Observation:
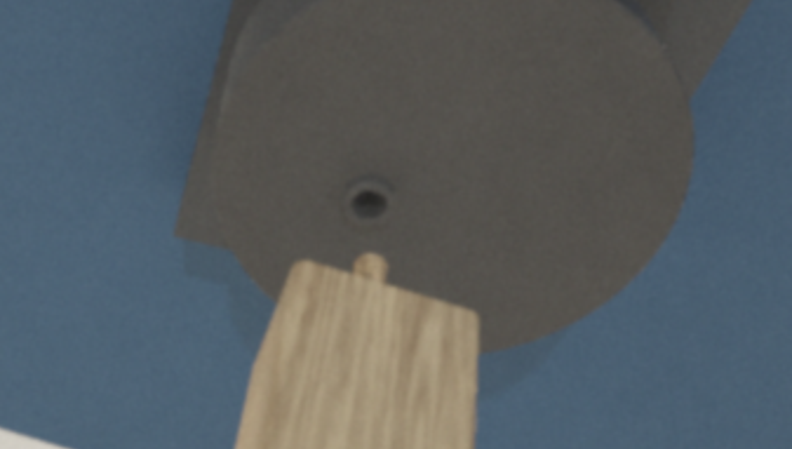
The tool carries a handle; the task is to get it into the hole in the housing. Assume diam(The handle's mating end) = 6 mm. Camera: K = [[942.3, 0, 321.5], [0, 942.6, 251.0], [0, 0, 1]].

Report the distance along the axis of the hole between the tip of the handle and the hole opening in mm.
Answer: 15.1 mm
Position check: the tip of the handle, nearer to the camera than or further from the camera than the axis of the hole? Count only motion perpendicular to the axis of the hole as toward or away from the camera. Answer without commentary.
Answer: Further
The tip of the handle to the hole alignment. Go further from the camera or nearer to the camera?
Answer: Nearer
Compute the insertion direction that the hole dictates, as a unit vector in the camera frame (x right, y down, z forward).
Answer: [0.02, -0.62, 0.78]
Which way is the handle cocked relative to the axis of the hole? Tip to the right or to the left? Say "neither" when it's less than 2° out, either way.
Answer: Right
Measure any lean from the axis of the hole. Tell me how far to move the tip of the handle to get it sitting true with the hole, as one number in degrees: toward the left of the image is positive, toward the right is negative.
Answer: 6.4°
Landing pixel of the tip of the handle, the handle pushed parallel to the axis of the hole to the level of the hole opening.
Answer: [369, 216]
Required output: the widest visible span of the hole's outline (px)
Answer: 35 px
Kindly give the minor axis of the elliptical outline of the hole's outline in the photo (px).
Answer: 28 px
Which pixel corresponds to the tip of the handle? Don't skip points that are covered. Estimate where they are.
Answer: [370, 265]
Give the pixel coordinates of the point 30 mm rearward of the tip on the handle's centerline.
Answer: [354, 393]
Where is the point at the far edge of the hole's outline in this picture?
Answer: [369, 219]
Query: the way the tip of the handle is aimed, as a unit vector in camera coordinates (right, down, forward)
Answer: [0.13, -0.68, 0.73]
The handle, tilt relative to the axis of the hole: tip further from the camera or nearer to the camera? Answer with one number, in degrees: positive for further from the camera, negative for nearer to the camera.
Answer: -4.0
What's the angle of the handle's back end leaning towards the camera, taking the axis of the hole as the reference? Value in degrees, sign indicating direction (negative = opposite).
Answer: -4.0
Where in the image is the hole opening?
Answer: [369, 205]
